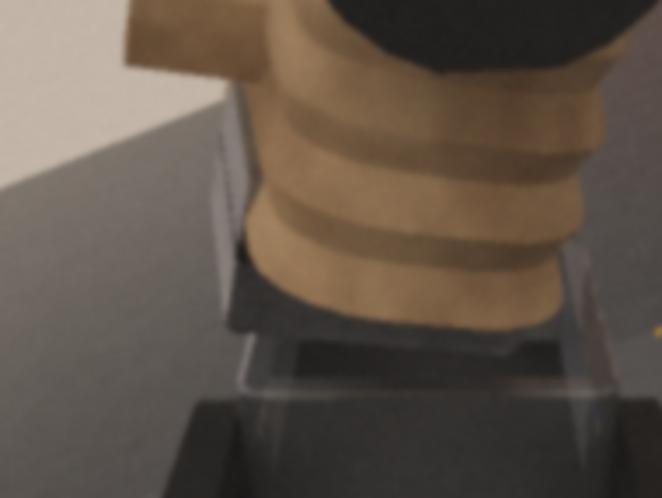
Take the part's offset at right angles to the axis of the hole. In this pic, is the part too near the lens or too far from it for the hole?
Too near
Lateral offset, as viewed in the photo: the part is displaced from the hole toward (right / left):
Left
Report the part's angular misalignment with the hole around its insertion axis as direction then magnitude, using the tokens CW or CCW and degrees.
CCW 11
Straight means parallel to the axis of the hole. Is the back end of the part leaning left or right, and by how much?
Right, 11°
